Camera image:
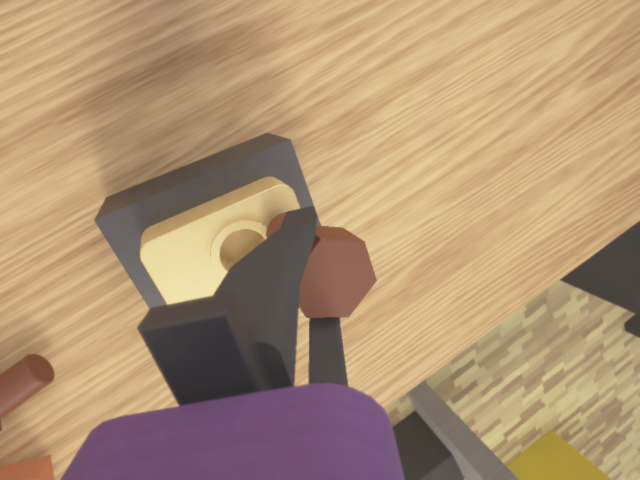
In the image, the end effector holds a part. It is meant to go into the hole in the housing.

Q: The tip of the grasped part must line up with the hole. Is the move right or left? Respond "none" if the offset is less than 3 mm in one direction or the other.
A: left

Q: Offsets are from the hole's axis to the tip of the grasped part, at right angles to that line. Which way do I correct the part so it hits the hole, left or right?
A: left

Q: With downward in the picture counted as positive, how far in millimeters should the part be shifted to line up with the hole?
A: +9.7 mm

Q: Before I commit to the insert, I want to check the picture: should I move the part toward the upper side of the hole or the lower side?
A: Move it toward the lower side in the picture.

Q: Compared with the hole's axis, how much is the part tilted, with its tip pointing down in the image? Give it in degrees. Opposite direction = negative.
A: 1

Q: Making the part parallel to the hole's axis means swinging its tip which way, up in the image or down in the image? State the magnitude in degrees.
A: up, 1°

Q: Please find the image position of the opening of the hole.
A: (245, 252)

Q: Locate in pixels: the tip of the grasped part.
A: (286, 232)

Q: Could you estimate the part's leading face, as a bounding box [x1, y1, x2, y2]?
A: [267, 213, 304, 250]

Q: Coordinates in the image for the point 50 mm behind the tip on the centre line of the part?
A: (315, 260)

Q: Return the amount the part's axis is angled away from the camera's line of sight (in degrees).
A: 23°

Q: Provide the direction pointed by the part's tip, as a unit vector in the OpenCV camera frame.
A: [-0.36, -0.30, 0.89]

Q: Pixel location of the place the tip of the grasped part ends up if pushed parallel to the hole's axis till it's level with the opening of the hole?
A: (286, 232)

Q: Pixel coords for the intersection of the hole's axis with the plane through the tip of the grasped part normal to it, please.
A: (245, 252)

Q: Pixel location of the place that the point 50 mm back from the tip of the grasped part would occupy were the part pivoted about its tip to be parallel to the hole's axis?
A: (316, 261)
